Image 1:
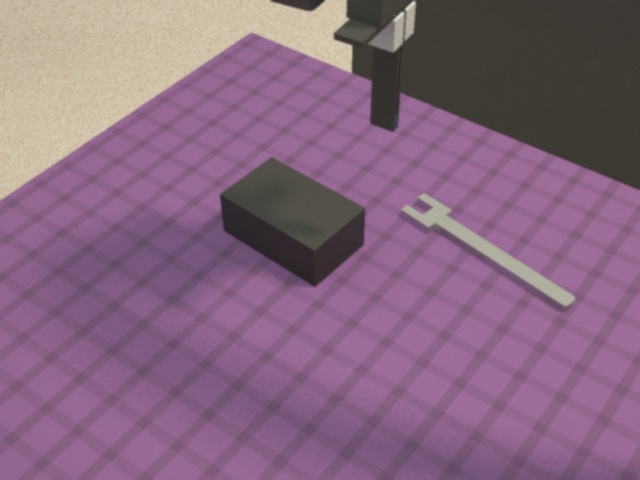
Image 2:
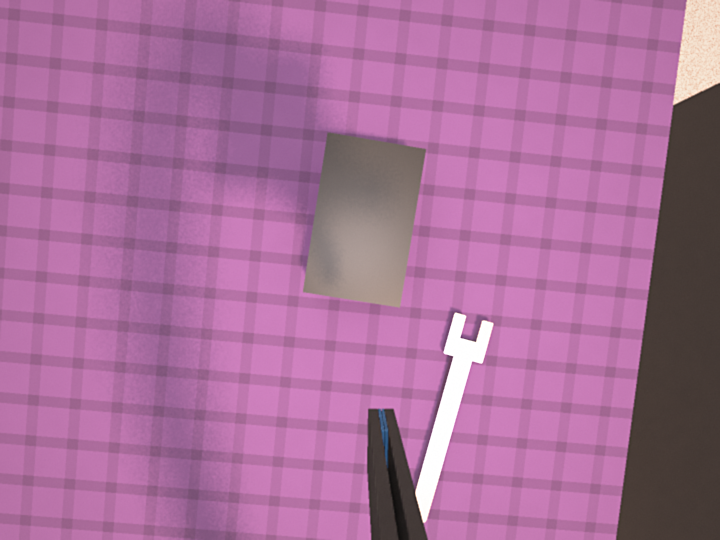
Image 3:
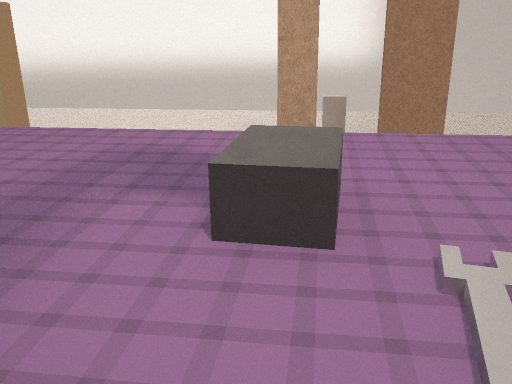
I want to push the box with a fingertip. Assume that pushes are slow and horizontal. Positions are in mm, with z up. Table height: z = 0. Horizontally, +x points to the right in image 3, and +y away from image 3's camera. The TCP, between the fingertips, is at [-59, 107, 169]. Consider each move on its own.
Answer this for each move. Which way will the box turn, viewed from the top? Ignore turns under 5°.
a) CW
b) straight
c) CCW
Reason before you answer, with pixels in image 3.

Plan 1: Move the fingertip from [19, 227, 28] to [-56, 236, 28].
Center of mass: [285, 176]
Path: [386, 158] to [285, 156]
Looking along the push, its line passes 38 mm right of the center of mass.
Pushing on the right turns it counterclockwise.
Answer: c

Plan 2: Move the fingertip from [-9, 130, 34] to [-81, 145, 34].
Center of mass: [285, 176]
Path: [383, 195] to [249, 188]
Looking along the push, its line passes 57 mm left of the center of mass.
Pushing on the left turns it clockwise.
Answer: a

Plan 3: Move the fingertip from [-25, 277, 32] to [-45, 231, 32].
Center of mass: [285, 176]
Path: [318, 139] to [300, 153]
Looking along the push, its line passes 1 mm right of the center of mass.
That leaves almost no lever to turn it.
Answer: b

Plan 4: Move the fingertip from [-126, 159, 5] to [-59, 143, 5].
Center of mass: [285, 176]
Path: [179, 226] to [289, 235]
Looking along the push, its line passes 54 mm right of the center of mass.
Pushing on the right turns it counterclockwise.
Answer: c

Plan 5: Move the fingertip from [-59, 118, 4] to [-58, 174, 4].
Center of mass: [285, 176]
Path: [292, 255] to [287, 216]
Looking along the push, its line passes 1 mm right of the center of mass.
That leaves almost no lever to turn it.
Answer: b

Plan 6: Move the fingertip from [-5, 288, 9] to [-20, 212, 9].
Center of mass: [285, 176]
Path: [339, 163] to [336, 191]
Looking along the push, its line passes 34 mm left of the center of mass.
Pushing on the left turns it clockwise.
Answer: a

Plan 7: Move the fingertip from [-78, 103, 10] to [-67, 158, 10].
Center of mass: [285, 176]
Path: [255, 259] to [273, 218]
Looking along the push, its line passes 2 mm left of the center of mass.
That leaves almost no lever to turn it.
Answer: b

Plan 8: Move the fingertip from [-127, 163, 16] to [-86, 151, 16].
Center of mass: [285, 176]
Path: [177, 207] to [242, 214]
Looking along the push, its line passes 53 mm right of the center of mass.
Pushing on the right turns it counterclockwise.
Answer: c
